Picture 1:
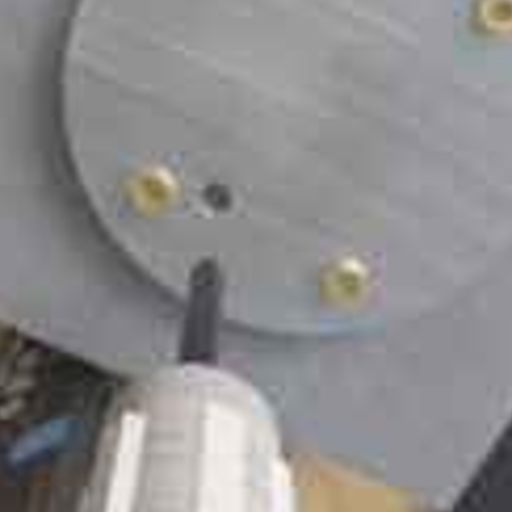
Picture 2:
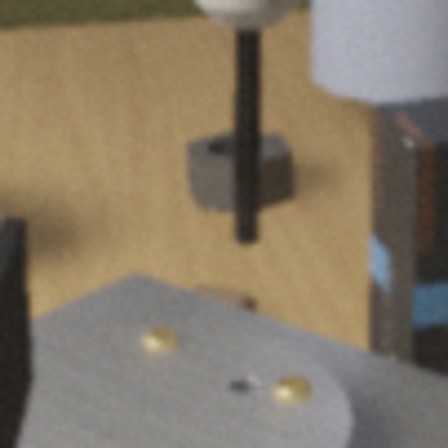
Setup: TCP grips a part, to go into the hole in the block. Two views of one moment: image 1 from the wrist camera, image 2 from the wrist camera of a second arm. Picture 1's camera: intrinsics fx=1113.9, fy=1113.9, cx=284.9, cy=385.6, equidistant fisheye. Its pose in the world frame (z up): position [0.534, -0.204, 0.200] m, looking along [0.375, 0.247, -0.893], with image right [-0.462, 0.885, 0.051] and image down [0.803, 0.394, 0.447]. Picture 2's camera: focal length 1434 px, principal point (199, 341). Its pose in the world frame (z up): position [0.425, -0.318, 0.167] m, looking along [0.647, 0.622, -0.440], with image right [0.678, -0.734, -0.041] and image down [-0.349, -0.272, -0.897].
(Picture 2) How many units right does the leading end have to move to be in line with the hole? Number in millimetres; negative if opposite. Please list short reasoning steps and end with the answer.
Leading end at (246, 242), hole at (244, 385)
Gap along the axis ≈ 23.5 mm
Pushed straight in, it lands at (250, 381)
Its miss has a component of 6.2 px right
Scale that way ≈ 6.42 px/mm
Offset = 6.2 / 6.42 = 1.0 mm
=> -1.0
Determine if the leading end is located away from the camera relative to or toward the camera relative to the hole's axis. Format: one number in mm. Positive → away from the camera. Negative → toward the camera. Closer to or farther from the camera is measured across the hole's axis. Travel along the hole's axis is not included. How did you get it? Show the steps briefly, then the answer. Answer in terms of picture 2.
Picture 2: leading end at (246, 242), hole at (244, 385)
Picture 1: leading end at (207, 272), hole at (214, 198)
Let g be the gap along the axis, d the offset away from picture 2's camera, and s the offset to the right in picture 2
s ≈ 1.0 mm
In picture 2 it looks 21.3 mm out along the axis: 0.88 g + 0.47 d = 21.3
In picture 1 it looks 8.2 mm out along the axis: 0.29 g + 0.91 d + 0.28 s = 8.2
Solving: g = 23.6 mm, d = 1.2 mm
=> 1.2
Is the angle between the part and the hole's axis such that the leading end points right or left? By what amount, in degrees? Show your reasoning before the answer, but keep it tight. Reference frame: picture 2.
Leading end at (246, 242)
30 mm back along its center line: (248, 41)
If it were straight, that would be at (240, 42)
The difference has a component of 7.5 px right
At about 7.15 px/mm, that's 7.5 / 7.15 = 1.0 mm
Its rear end leans asin(1.0 / 30) = 2° that way, so its leading end points left
=> 2° left
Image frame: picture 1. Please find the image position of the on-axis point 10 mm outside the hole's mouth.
(213, 222)
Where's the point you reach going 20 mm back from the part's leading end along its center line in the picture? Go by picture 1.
(198, 355)
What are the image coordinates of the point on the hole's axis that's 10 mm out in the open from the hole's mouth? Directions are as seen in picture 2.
(242, 327)
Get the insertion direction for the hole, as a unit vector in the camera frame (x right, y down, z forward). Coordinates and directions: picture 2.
[0.04, 0.90, 0.44]
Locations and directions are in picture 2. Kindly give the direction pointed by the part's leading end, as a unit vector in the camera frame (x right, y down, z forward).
[0.01, 0.91, 0.41]
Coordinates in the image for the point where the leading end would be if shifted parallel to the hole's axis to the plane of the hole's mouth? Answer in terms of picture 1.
(209, 208)
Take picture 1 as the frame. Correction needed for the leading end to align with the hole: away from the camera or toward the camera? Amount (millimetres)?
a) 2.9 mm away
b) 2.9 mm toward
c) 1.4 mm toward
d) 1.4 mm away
c
